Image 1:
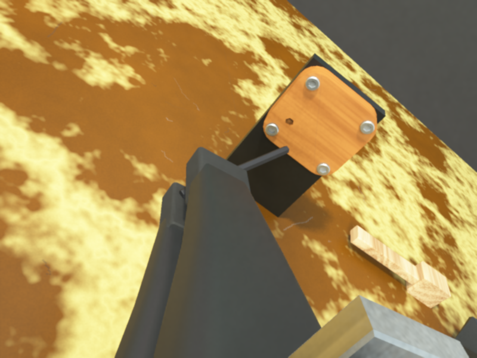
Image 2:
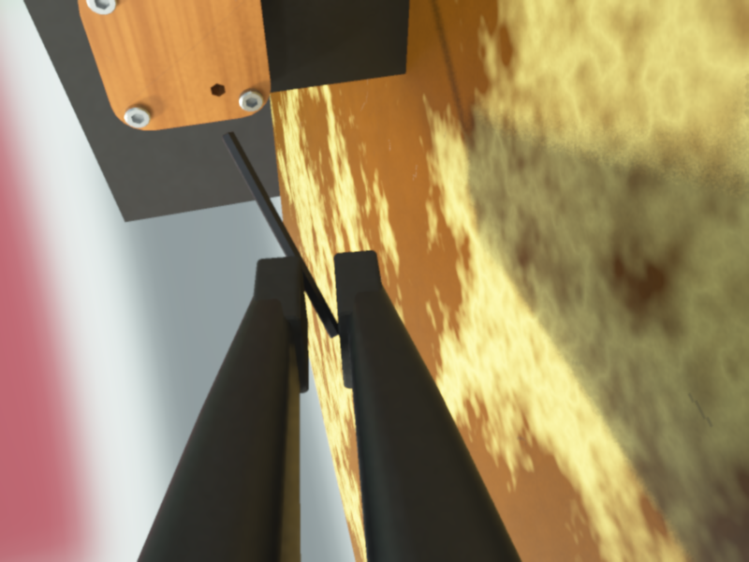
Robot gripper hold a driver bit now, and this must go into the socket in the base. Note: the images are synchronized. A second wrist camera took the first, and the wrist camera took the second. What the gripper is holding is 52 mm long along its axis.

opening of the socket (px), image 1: (289, 121)
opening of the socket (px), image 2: (218, 90)
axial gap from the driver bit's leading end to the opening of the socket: 22.3 mm
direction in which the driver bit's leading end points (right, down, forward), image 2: [-0.49, -0.87, 0.10]
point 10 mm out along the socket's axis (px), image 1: (286, 131)
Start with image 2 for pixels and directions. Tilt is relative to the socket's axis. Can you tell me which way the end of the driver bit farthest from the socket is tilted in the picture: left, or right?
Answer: Right
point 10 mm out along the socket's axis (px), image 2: (222, 113)
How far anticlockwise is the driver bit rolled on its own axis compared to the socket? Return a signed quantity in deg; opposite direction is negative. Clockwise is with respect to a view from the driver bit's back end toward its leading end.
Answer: 0
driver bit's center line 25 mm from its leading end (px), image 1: (241, 168)
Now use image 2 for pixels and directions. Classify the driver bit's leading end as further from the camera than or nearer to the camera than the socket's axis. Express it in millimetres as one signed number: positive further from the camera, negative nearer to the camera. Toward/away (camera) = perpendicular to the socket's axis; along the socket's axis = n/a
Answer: -2.8
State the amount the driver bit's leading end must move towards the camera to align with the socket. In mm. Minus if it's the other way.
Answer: -2.8
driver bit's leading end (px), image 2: (227, 134)
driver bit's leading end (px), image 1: (286, 149)
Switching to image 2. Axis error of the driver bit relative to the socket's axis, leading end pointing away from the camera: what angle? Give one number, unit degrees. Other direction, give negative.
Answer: -30
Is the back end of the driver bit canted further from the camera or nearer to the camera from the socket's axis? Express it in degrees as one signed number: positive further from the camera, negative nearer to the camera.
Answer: 30
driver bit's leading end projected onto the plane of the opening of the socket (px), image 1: (294, 125)
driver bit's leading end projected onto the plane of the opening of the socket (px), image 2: (216, 80)
